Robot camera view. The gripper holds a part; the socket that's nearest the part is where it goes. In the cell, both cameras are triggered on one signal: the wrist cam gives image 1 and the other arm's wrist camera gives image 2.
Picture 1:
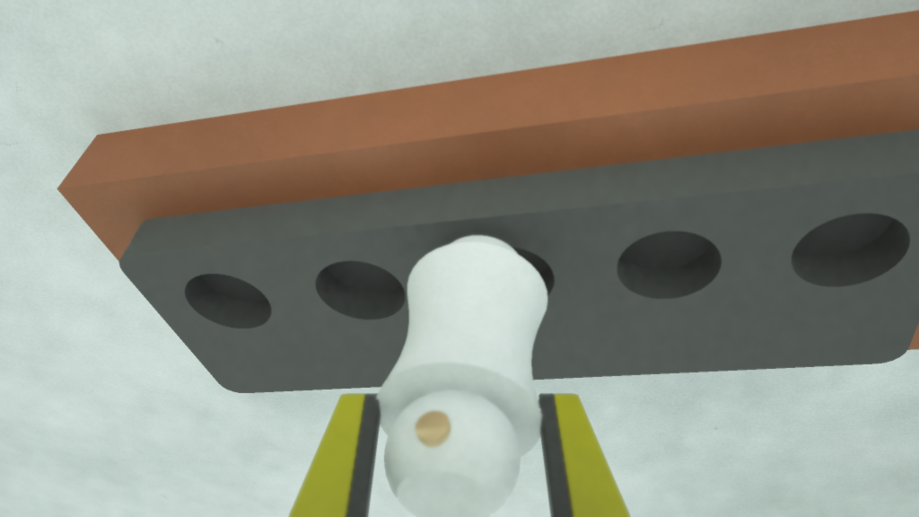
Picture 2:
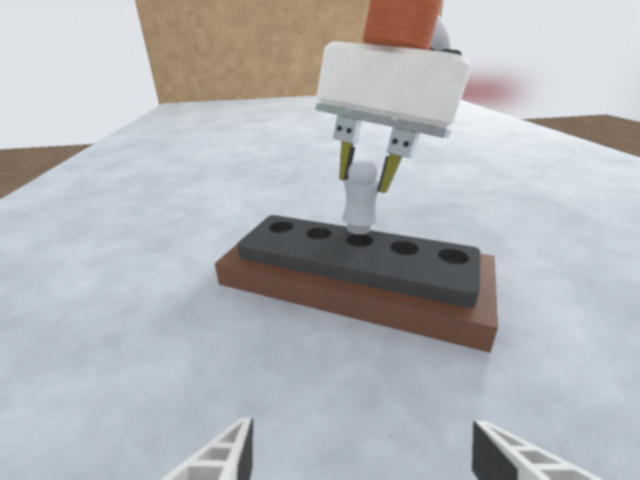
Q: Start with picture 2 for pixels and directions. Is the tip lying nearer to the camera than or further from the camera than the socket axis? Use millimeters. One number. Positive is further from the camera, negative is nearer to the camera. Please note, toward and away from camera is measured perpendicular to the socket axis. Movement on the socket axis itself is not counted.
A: 9.1

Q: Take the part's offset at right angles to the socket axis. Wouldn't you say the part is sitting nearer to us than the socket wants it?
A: No

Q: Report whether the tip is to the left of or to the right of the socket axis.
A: Left

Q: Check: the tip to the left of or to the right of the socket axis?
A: Left

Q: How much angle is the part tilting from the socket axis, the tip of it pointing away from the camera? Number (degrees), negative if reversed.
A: -7

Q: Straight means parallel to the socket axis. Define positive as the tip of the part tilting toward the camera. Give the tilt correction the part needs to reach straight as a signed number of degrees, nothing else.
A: -7

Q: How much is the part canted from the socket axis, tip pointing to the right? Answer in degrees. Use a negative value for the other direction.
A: -2

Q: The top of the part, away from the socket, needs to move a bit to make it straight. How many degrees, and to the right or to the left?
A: 2° to the left
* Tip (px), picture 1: (480, 268)
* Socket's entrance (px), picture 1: (506, 279)
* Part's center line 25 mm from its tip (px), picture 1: (467, 360)
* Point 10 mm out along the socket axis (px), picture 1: (503, 316)
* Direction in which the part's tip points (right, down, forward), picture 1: [0.12, -0.64, 0.76]
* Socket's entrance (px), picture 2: (359, 240)
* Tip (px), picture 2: (358, 230)
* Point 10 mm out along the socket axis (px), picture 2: (360, 228)
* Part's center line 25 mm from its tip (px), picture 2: (360, 199)
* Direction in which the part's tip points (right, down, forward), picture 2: [-0.02, 0.92, 0.39]
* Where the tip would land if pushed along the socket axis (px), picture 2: (358, 234)
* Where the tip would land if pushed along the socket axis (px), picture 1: (482, 254)

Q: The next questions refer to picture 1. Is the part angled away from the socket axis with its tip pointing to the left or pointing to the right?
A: Right
